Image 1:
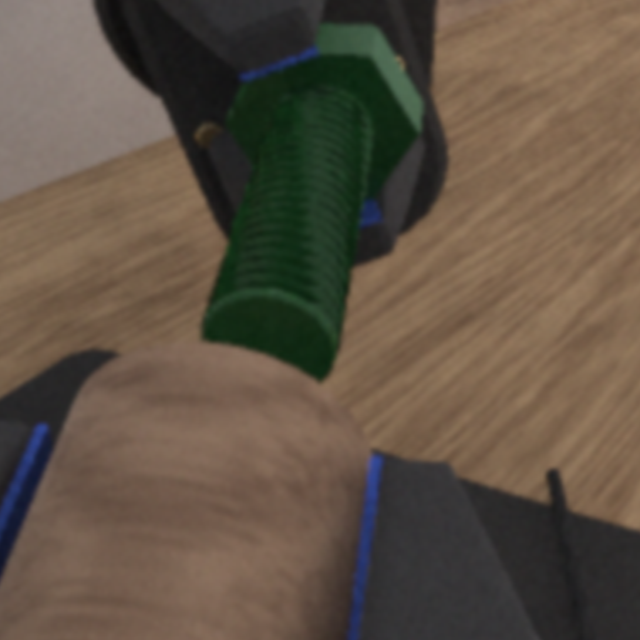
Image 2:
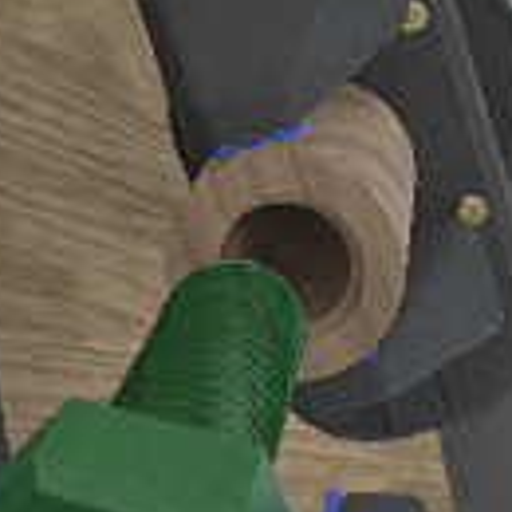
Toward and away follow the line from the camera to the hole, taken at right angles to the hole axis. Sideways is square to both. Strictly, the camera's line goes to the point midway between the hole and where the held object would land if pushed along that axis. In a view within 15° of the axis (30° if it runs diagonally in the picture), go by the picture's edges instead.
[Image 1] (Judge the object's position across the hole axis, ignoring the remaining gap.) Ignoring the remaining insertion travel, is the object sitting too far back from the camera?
Yes.
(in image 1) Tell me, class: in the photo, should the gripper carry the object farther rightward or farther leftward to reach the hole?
It should carry it farther leftward.
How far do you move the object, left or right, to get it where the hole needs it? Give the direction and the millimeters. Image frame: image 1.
2.0 mm left
